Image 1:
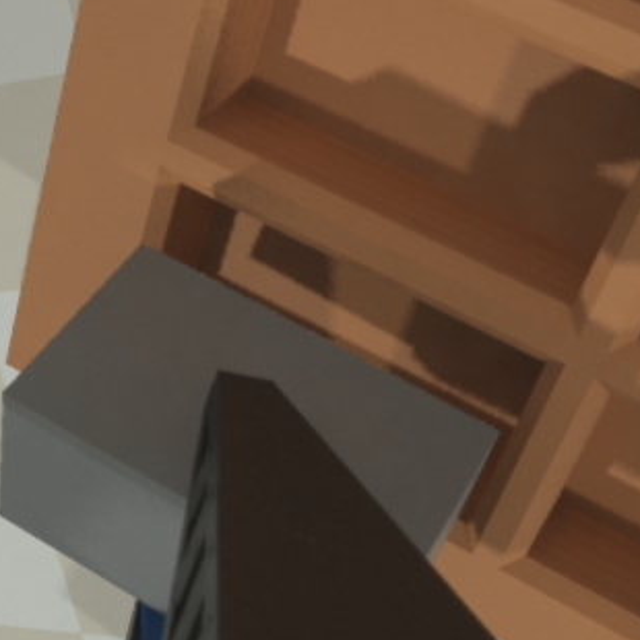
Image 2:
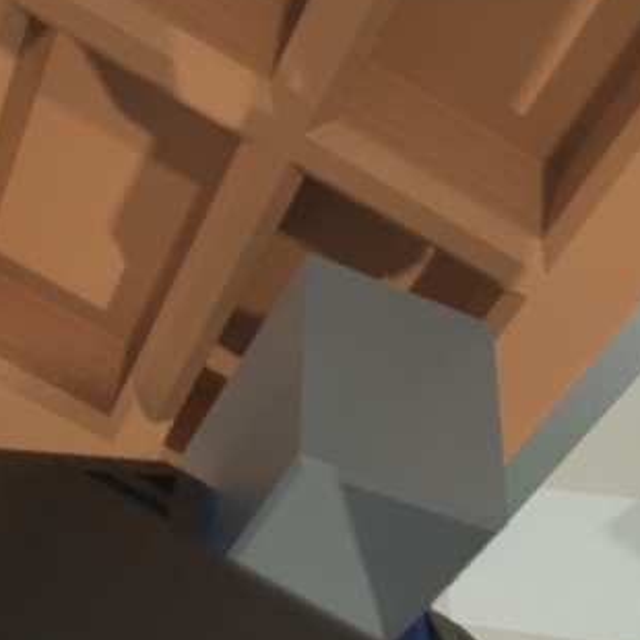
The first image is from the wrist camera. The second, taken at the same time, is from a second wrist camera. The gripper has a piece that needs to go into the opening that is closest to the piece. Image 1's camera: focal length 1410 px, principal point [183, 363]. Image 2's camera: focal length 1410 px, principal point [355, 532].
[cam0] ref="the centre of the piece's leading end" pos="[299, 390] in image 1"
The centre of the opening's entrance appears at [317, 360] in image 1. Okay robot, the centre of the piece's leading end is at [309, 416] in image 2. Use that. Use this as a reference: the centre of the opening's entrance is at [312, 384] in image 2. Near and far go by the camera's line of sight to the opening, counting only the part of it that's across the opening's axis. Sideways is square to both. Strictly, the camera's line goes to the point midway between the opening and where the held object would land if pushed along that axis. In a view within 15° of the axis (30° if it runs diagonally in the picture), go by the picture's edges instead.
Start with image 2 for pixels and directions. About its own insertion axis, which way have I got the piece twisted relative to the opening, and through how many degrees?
Clockwise, through 2 degrees.
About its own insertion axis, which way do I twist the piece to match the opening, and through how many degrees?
Counterclockwise, through 2 degrees.
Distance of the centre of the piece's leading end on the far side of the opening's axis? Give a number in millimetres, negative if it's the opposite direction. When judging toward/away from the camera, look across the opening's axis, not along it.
-0.5
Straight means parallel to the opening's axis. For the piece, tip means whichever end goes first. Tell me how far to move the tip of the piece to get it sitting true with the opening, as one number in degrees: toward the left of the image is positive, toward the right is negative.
-16°
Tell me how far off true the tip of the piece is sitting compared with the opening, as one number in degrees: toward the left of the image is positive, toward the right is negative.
16°
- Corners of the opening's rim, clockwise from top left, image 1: [171, 187], [540, 370], [462, 533], [127, 352]
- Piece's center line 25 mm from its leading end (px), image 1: [184, 546]
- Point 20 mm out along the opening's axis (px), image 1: [238, 439]
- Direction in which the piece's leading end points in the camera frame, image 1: [0.51, -0.62, 0.60]
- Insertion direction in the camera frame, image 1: [0.48, -0.41, 0.77]
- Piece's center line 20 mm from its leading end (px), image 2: [304, 560]
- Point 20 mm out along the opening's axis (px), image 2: [258, 504]
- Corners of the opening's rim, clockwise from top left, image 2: [300, 184], [502, 300], [322, 544], [155, 454]
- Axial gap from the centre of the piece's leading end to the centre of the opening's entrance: 5.4 mm
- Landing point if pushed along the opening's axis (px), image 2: [323, 386]
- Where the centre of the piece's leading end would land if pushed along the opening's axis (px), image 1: [319, 370]
